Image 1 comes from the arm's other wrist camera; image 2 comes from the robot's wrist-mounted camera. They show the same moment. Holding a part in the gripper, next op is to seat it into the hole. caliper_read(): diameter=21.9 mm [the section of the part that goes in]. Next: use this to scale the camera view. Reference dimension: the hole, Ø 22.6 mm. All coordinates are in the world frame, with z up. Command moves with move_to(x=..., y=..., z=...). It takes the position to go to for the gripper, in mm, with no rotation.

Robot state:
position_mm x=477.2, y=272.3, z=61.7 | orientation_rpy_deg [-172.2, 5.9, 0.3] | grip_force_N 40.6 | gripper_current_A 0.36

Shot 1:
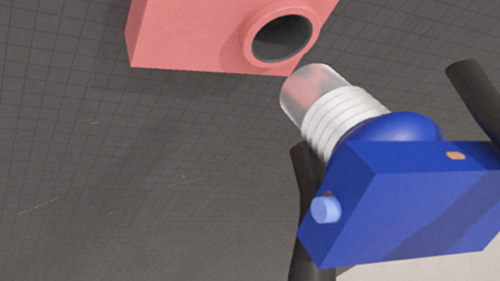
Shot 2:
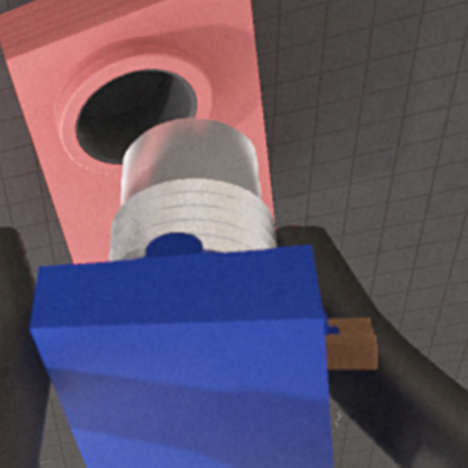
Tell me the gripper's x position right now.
477.2 mm
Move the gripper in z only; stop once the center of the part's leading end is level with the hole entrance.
move_to(x=477.2, y=272.3, z=39.4)
